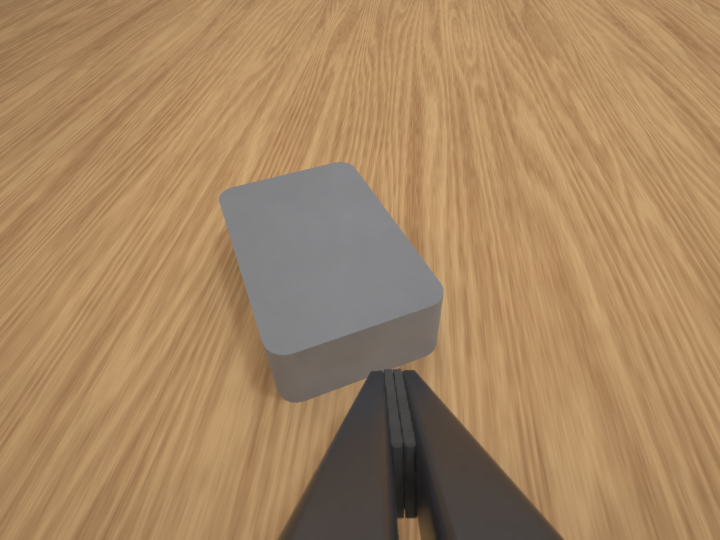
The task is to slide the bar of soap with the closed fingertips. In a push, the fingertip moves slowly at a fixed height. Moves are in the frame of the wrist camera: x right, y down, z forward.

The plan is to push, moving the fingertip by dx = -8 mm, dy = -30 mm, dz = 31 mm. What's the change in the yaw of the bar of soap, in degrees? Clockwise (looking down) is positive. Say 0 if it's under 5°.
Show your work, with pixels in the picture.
The push goes from [393, 395] to [363, 285].
In the picture, it goes mostly up.
The center of mass is at [321, 263]. Projected to the push's height, it's at [319, 250].
The push's line passes right of the center of mass.
Pushing up, right of the center of mass, turns it counterclockwise.
Answer: -6

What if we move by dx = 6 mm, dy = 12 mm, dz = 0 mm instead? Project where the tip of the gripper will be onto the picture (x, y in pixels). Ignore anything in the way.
[414, 436]

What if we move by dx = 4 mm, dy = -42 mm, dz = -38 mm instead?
[426, 236]

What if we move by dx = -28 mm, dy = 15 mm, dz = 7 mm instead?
[299, 439]
